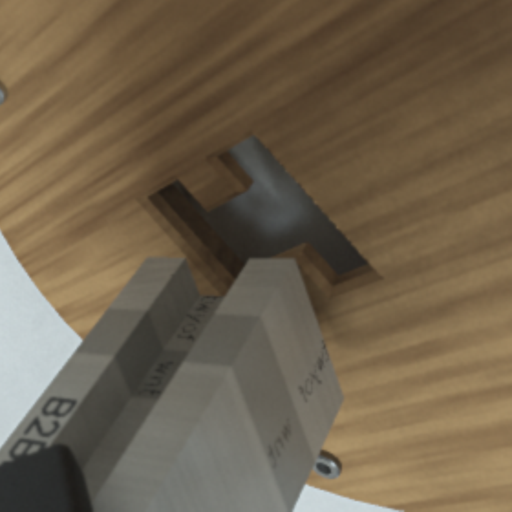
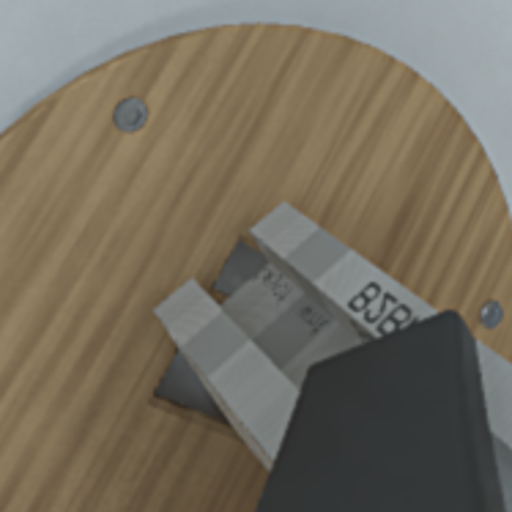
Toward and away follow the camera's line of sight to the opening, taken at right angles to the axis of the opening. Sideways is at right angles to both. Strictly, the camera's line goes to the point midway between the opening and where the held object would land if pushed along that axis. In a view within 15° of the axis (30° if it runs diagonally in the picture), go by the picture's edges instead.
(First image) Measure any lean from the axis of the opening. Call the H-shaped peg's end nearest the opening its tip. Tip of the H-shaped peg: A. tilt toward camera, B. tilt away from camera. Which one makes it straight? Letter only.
A
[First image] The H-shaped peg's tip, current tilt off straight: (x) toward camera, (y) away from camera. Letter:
y
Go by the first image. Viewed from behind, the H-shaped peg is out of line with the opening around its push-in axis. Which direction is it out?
Clockwise
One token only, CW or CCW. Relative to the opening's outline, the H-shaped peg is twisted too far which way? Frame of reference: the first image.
CW
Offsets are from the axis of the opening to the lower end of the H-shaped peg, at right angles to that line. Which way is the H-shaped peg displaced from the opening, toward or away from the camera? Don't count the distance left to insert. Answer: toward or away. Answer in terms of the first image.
away
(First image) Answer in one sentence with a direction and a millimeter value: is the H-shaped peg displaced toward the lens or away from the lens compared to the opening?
It is displaced 7.8 mm away from the lens.
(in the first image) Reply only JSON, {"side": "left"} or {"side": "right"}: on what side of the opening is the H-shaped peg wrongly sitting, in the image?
{"side": "right"}
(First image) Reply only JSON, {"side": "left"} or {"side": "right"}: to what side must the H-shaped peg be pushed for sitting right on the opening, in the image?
{"side": "left"}
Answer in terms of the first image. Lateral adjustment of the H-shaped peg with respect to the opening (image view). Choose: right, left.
Left
